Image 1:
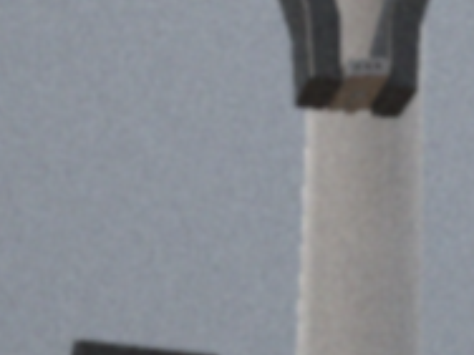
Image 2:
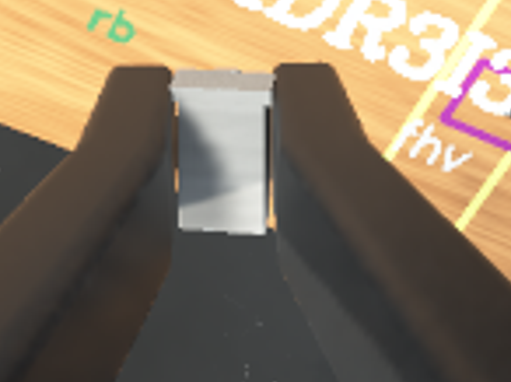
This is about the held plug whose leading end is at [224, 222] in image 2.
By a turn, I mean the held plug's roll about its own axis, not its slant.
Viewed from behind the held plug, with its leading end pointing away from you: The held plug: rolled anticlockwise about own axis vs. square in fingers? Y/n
No

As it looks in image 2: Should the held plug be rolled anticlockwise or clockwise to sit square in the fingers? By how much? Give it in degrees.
Anticlockwise, 8.9°
